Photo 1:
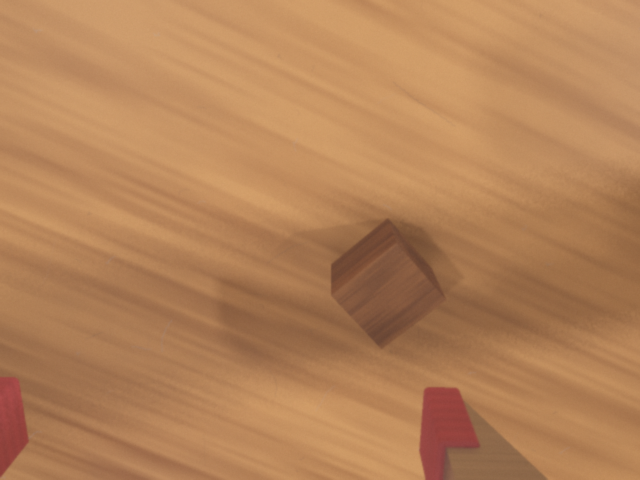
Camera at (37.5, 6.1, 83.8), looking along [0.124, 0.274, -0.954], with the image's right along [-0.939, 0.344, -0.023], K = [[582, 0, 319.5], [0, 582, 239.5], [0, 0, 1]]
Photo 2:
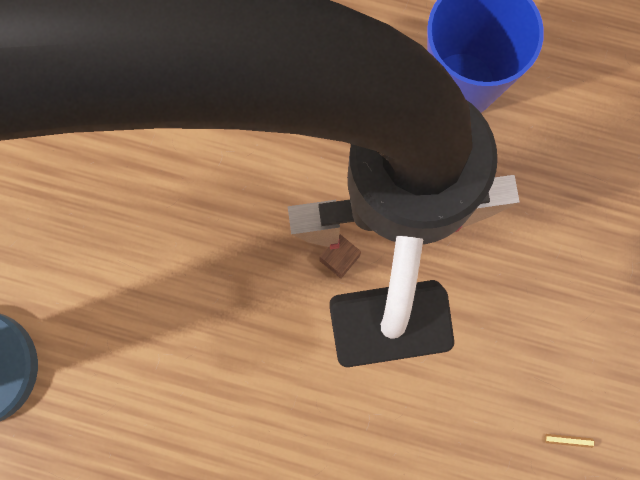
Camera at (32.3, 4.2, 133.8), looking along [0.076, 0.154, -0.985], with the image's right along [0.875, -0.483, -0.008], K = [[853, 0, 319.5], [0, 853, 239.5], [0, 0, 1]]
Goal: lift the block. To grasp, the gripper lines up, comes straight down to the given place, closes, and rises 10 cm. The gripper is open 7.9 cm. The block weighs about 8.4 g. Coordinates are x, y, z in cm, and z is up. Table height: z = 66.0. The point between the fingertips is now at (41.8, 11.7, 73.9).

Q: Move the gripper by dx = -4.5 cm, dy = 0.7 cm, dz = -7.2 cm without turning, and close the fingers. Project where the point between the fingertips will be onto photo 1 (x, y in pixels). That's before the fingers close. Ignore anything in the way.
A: (407, 257)

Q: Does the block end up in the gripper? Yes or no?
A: Yes
